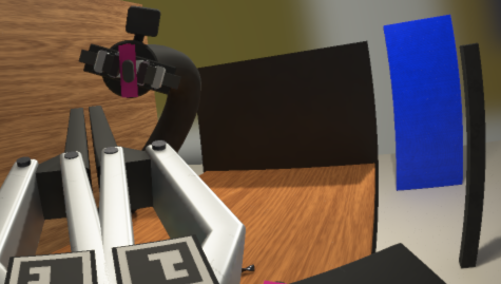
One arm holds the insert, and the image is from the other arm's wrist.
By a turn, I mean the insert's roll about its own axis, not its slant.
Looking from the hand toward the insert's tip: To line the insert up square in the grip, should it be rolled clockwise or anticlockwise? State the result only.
anticlockwise

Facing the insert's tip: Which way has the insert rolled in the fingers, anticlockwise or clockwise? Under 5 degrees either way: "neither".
anticlockwise

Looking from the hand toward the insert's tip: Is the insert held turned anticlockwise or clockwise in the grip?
clockwise

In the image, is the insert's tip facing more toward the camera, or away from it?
toward

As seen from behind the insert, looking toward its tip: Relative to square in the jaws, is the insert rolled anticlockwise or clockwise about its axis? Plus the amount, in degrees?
clockwise, 19 degrees
